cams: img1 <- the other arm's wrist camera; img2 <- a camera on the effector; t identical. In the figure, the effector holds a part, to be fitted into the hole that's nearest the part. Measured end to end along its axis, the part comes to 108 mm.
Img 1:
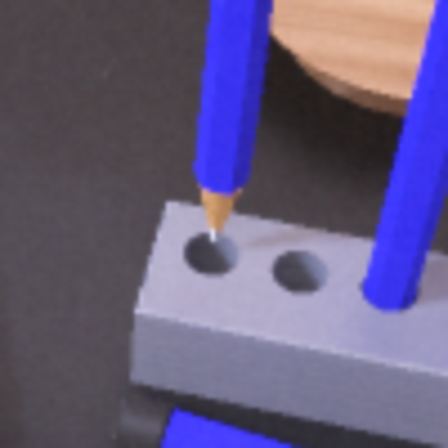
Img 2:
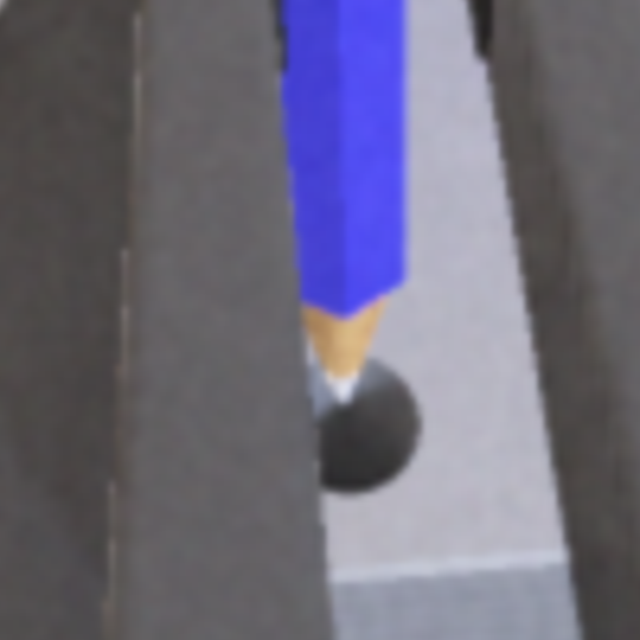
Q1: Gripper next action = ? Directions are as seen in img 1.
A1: It's lined up and straight, so slide it straight in.
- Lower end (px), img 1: (214, 240)
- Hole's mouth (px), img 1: (211, 254)
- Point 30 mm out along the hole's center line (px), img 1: (224, 150)
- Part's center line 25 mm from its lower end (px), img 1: (224, 152)
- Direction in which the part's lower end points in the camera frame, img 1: [-0.04, 0.55, 0.83]
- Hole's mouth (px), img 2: (347, 422)
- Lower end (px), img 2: (342, 394)
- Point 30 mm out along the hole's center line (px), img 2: (341, 196)
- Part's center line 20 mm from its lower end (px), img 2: (338, 244)
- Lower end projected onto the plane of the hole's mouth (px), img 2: (342, 422)
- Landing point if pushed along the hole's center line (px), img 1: (212, 252)
